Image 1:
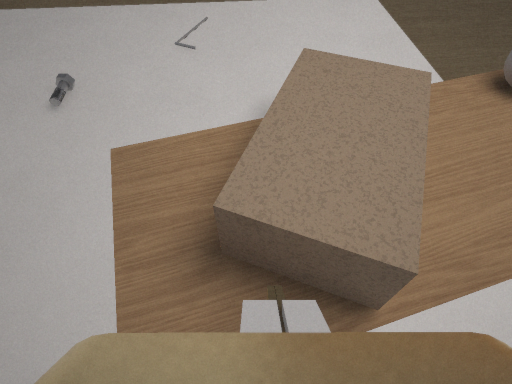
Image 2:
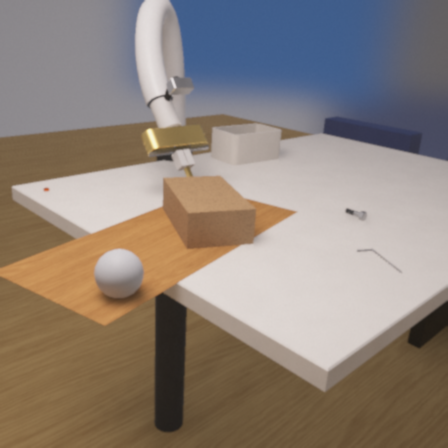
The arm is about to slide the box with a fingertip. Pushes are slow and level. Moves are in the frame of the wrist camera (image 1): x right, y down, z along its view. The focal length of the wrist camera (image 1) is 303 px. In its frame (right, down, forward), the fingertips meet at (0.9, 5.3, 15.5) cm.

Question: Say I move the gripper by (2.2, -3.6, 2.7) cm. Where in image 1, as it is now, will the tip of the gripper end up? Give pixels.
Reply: (307, 219)

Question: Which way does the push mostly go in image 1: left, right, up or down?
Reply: up

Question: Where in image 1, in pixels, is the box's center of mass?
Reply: (334, 156)

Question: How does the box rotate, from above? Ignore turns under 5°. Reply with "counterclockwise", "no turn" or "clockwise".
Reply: no turn
